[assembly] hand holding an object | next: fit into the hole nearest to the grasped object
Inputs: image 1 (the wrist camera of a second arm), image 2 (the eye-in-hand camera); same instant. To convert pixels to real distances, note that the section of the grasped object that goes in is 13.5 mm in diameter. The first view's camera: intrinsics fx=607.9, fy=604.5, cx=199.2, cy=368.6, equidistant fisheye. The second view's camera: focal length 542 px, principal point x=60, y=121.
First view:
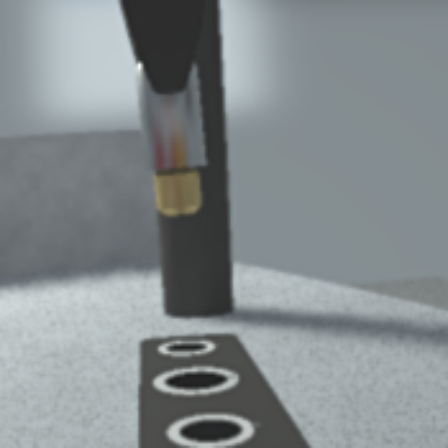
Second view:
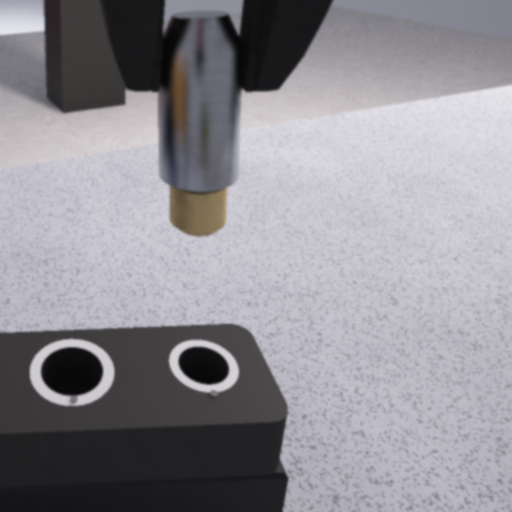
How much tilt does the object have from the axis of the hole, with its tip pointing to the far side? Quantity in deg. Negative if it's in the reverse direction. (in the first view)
3
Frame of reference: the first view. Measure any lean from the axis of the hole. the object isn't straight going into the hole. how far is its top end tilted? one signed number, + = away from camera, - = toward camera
-3°
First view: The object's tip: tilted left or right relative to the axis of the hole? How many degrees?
Right, 3 deg
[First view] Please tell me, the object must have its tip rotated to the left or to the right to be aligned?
To the left.
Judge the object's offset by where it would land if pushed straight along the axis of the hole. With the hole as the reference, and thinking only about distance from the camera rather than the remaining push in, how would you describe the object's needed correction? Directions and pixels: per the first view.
Further from the camera
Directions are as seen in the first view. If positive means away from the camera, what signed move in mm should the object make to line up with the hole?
+4.7 mm
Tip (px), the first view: x=180, y=213
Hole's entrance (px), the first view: x=186, y=347
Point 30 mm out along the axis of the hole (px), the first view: x=181, y=256
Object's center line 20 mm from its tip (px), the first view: x=173, y=148
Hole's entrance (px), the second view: x=203, y=364
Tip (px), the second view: x=197, y=226
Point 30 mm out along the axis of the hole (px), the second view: x=211, y=273
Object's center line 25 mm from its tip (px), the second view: x=198, y=130
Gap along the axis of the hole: 43.9 mm
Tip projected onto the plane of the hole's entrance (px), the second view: x=186, y=365
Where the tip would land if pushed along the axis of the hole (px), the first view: x=187, y=351
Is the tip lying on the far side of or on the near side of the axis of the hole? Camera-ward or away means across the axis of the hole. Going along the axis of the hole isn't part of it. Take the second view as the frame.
Near side
